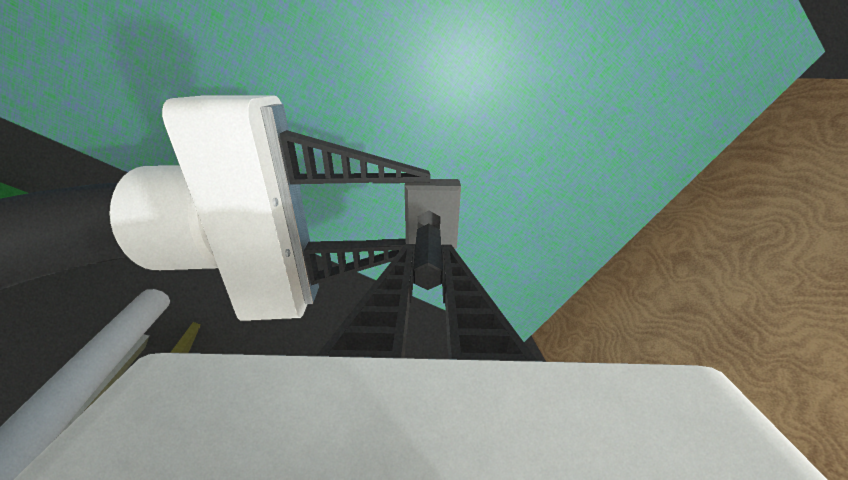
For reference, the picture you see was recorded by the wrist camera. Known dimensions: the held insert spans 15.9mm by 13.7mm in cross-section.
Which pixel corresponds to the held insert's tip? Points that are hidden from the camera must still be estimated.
x=428, y=234
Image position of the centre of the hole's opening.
x=428, y=222
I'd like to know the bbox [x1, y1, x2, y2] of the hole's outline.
[417, 211, 440, 233]
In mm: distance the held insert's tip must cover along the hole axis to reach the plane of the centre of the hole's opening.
17.4 mm
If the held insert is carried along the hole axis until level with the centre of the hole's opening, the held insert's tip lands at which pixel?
x=428, y=222
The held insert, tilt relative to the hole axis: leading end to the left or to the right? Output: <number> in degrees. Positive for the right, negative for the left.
0
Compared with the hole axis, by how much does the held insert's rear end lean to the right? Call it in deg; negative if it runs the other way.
0
